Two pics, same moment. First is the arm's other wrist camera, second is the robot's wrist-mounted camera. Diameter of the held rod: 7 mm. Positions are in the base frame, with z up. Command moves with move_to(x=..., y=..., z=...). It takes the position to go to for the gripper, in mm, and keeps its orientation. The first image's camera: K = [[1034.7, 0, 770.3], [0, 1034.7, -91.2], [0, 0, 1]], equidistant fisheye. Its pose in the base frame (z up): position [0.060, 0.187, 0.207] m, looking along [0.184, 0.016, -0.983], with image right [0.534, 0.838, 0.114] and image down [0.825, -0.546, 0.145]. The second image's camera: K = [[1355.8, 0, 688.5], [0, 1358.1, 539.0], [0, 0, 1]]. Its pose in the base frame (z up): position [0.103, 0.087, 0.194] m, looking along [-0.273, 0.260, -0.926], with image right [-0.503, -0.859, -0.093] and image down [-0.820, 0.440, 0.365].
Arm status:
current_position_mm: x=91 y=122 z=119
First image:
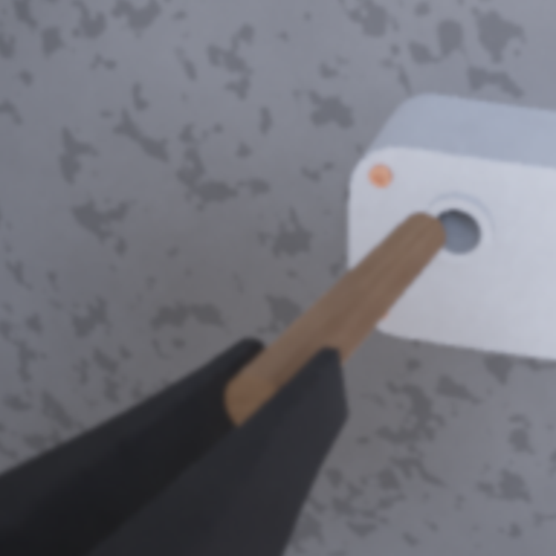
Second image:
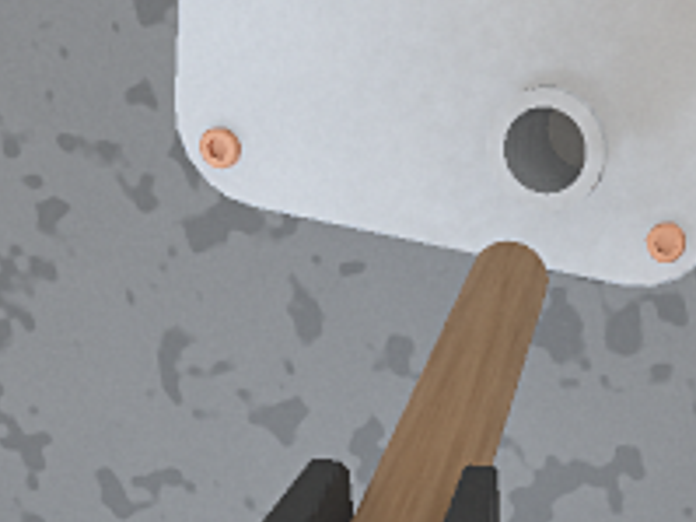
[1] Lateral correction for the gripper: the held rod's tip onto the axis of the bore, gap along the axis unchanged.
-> move_to(x=99, y=118, z=119)
